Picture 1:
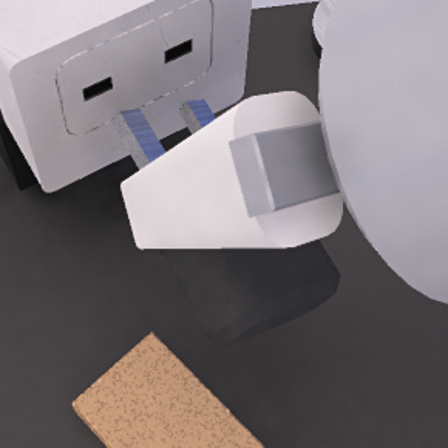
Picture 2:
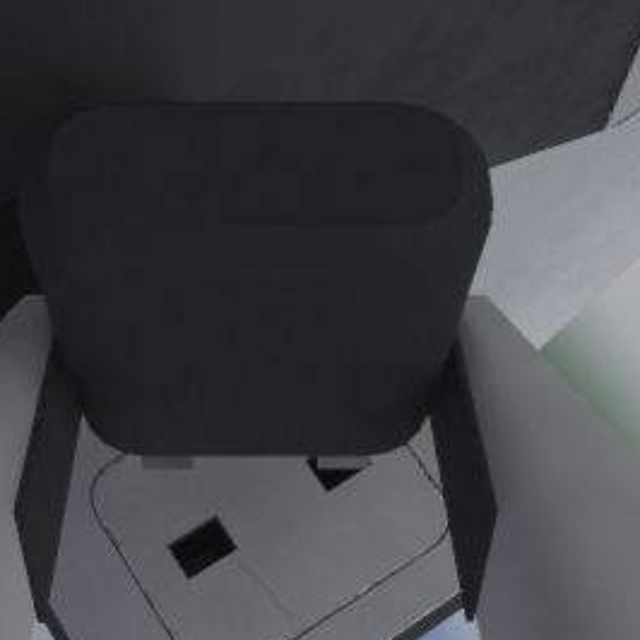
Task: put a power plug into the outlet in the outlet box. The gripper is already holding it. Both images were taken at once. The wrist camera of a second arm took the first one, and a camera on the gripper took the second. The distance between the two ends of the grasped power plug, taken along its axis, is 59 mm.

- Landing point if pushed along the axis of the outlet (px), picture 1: [140, 80]
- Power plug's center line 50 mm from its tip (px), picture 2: [255, 228]
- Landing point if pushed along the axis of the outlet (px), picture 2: [250, 475]
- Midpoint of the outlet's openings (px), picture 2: [271, 503]
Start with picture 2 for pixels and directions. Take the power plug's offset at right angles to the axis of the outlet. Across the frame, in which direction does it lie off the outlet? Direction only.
left
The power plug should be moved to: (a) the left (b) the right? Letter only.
b
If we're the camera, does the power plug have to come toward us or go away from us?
toward us
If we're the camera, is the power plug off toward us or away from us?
away from us
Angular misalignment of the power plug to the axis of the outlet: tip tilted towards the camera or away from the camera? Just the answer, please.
Towards
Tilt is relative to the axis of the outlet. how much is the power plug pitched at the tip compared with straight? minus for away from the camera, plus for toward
+5°
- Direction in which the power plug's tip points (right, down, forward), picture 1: [-0.49, -0.83, 0.28]
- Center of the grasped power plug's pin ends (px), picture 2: [255, 456]
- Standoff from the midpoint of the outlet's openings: 9.2 mm
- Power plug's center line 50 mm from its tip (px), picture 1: [264, 284]
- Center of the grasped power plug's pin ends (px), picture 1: [158, 108]
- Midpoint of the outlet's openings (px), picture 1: [138, 69]
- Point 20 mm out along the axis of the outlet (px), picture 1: [179, 132]
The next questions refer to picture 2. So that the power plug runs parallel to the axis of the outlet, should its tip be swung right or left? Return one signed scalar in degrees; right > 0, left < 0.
-5
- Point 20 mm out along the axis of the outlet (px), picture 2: [286, 460]
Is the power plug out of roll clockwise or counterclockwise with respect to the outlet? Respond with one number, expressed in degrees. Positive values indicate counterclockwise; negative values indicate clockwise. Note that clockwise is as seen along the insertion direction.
-33
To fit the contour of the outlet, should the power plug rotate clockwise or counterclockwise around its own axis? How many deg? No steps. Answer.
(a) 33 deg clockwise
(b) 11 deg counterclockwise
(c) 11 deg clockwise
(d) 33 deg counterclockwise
d
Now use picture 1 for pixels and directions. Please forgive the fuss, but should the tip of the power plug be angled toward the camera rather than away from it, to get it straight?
No
